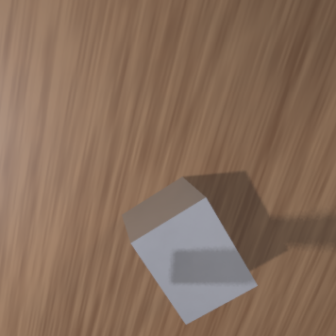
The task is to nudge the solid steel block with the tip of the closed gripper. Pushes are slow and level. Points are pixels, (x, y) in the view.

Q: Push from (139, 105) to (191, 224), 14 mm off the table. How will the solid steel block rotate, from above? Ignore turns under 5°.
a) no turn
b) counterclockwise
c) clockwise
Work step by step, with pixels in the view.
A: In the view, it goes mostly down.
The center of mass is at (184, 247). Projected to the push's height, it's at (180, 241).
The push's line passes right of the center of mass.
Pushing down, right of the center of mass, turns it clockwise.
Answer: c
